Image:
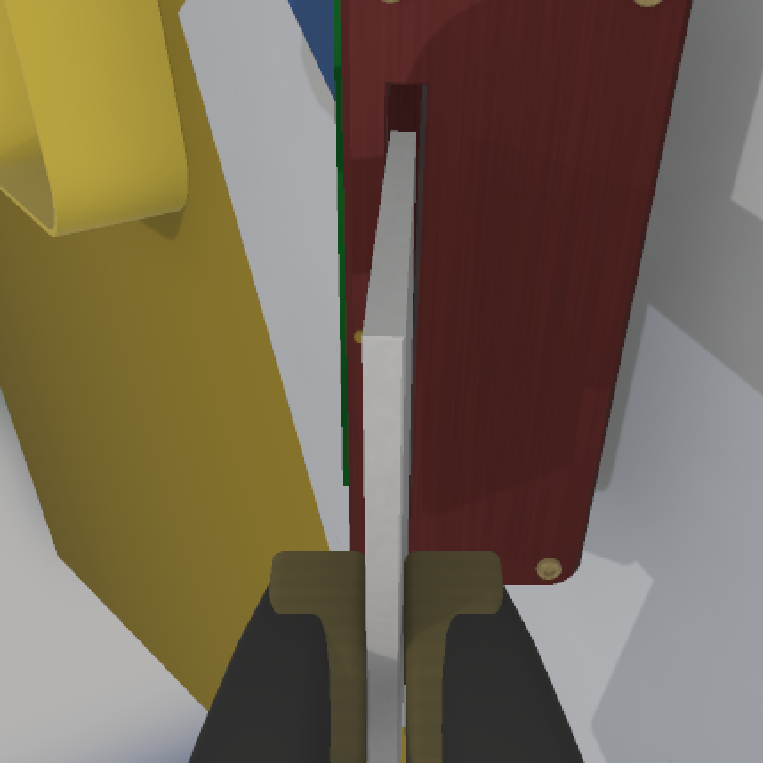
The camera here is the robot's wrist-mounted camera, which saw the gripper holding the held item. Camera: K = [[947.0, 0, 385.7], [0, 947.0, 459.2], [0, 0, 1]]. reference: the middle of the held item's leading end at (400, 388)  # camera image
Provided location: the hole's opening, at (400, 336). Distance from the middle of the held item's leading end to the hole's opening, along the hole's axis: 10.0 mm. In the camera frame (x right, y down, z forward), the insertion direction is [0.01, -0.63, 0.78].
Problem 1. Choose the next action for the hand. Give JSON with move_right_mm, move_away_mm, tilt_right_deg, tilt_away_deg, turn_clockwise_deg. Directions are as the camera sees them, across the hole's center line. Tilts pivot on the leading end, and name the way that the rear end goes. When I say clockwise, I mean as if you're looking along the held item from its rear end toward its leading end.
{"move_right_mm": 0.1, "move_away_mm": -1.7, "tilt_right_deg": 2, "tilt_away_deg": 5, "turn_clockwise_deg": 1}
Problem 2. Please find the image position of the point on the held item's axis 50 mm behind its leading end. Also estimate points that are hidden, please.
(383, 669)
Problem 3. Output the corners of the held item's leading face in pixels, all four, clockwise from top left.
(390, 130), (416, 130), (407, 579), (388, 578)
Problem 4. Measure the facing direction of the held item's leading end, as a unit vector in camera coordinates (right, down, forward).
[0.04, -0.56, 0.83]
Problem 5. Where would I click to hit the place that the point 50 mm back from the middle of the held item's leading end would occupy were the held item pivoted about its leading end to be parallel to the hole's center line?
(401, 702)
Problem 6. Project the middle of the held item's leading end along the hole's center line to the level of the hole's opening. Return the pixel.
(400, 347)
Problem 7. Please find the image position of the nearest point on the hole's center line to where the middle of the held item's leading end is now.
(400, 377)
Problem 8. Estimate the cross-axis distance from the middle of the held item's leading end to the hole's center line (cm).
0.17 cm
